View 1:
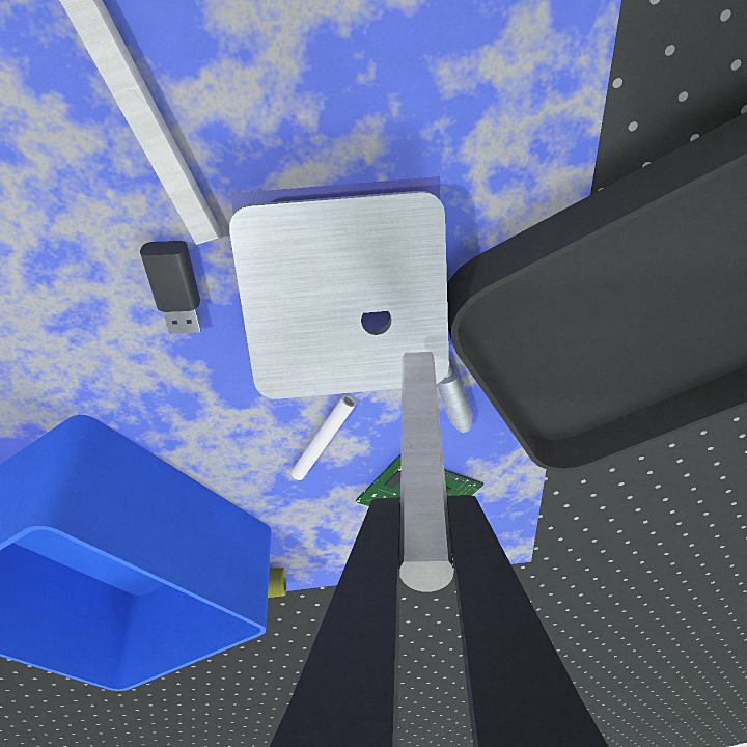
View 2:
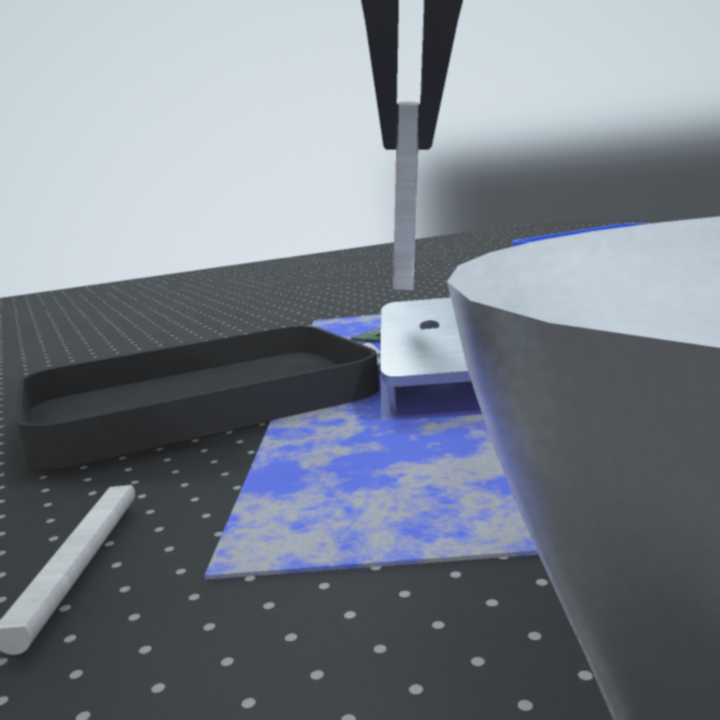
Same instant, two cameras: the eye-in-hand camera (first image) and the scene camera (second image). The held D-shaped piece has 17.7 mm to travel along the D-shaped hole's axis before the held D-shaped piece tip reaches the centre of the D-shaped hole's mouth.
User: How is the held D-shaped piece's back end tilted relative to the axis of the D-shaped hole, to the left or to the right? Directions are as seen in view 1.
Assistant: Left
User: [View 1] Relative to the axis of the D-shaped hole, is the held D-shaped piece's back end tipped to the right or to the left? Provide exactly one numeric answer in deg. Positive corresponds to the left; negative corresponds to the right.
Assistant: 7
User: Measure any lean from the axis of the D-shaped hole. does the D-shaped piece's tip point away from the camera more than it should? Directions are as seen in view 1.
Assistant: no
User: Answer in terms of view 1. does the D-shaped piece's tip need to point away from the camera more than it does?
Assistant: yes
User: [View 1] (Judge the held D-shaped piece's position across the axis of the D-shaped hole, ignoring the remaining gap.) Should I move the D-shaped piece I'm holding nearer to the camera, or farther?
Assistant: I should move it nearer.
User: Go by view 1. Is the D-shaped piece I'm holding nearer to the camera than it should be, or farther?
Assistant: It's farther than it should be.
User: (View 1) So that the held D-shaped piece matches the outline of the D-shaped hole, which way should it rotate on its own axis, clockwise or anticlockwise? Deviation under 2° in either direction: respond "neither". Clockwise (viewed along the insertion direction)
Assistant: neither
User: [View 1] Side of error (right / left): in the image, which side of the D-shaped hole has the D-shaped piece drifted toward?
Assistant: Right
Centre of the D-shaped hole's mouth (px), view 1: (376, 320)
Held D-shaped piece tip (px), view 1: (418, 360)
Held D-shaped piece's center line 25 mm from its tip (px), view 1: (419, 402)
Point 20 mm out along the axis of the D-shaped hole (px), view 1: (380, 340)
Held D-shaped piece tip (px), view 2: (403, 287)
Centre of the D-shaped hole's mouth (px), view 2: (429, 325)
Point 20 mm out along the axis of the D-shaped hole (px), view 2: (426, 289)
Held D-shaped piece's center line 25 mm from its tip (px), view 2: (404, 237)
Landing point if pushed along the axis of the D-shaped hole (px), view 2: (405, 318)
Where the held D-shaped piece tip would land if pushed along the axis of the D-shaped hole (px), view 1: (411, 341)
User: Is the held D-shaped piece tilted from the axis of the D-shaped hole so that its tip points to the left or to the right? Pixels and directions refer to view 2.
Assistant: Left
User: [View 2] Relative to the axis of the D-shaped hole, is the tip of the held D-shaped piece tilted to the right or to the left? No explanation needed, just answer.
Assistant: Left
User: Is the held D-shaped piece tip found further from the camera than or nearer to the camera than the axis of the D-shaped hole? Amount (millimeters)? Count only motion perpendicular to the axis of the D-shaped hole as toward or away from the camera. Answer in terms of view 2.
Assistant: Further, 8.1 mm
